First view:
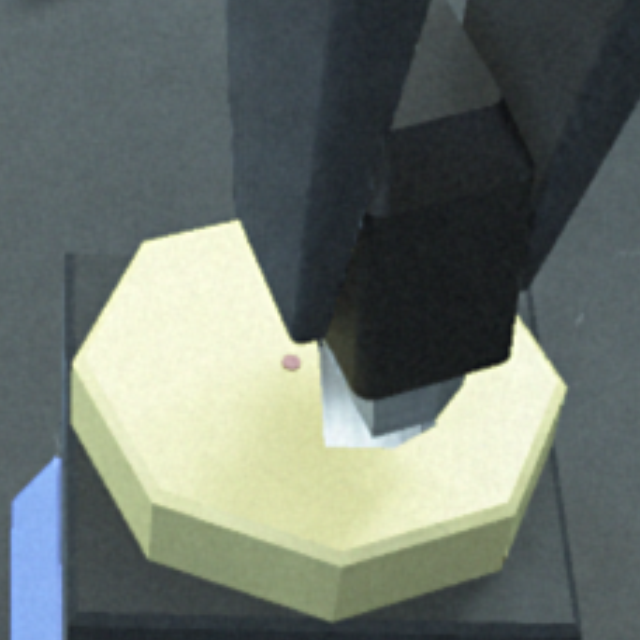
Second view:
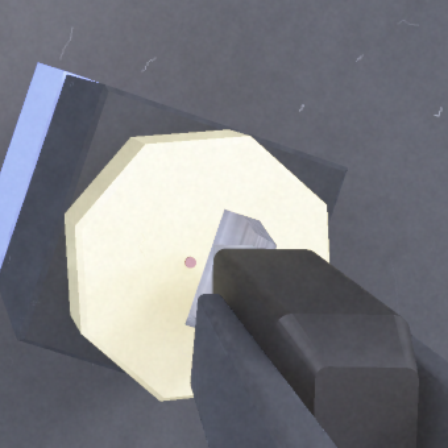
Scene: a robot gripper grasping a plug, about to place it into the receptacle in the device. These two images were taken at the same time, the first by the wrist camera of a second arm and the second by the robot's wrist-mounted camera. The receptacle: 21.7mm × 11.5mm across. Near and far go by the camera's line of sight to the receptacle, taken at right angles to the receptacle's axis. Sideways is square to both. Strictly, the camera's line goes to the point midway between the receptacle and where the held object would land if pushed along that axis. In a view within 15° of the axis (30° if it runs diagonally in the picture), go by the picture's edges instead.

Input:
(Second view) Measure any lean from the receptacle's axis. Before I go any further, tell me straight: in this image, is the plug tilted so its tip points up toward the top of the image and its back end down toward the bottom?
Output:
Yes
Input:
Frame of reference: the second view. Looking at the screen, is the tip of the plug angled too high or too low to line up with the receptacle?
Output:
Too high
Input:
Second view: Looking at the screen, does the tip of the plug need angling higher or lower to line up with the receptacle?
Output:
Lower
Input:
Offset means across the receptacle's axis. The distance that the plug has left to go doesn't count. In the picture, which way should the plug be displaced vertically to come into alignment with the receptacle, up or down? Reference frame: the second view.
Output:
Up
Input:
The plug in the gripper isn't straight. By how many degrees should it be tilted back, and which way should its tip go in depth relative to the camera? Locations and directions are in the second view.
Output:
3°, tip toward the camera
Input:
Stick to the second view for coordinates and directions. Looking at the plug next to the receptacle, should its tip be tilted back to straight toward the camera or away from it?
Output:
Its tip should be tilted back toward the camera.
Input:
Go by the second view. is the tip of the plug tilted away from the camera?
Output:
yes
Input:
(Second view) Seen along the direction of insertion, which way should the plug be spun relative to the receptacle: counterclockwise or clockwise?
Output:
It should be spun clockwise.
